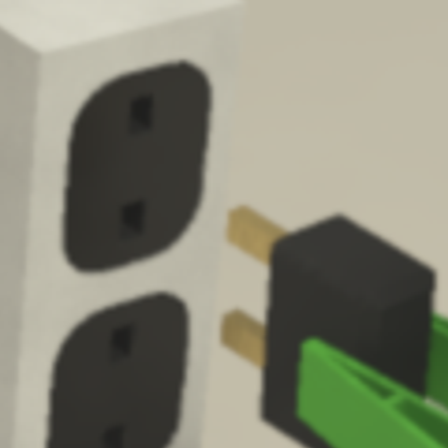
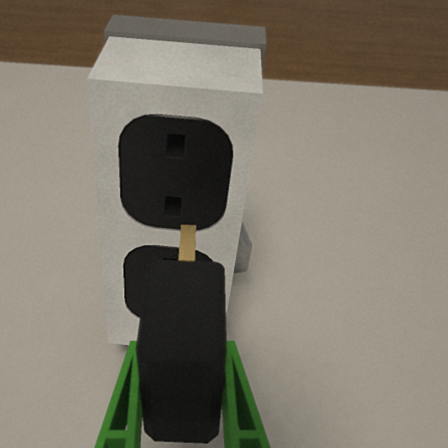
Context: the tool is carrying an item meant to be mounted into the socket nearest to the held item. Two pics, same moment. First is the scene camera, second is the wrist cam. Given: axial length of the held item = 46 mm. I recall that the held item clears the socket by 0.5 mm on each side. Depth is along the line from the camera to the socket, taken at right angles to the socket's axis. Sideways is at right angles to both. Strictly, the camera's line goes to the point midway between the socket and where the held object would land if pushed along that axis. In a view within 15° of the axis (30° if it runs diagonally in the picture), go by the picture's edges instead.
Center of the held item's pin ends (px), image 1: (230, 273)
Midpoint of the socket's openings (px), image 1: (137, 168)
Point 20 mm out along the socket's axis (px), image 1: (205, 213)
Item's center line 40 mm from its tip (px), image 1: (379, 366)
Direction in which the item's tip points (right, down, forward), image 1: [-0.72, -0.41, 0.56]
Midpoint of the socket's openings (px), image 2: (174, 178)
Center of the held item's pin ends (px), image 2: (188, 261)
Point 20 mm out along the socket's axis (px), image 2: (166, 220)
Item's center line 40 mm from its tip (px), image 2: (181, 383)
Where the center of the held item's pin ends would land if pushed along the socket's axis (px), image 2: (193, 216)
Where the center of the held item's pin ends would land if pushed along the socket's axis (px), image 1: (160, 226)
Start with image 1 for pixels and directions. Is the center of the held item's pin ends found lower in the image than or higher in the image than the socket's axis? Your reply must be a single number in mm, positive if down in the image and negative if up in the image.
6
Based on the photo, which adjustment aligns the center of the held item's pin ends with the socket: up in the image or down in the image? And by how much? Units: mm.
Up, 6 mm
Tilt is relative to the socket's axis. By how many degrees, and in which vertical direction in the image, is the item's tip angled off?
2° down
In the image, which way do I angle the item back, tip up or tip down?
Tip up
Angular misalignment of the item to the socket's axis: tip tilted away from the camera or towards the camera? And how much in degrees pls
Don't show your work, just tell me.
Towards, 2°
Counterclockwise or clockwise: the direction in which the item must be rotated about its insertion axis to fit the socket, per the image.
clockwise
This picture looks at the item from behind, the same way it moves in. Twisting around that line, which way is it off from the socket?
Counterclockwise.
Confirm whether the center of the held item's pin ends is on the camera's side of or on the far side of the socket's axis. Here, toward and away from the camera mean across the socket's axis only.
Far side
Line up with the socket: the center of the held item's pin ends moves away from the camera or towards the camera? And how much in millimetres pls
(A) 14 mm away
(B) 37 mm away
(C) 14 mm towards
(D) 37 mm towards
C
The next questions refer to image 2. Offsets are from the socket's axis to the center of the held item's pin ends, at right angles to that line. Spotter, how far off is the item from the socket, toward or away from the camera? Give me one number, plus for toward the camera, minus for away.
-13 mm
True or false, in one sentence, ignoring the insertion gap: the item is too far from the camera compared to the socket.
True, it is too far from the camera.
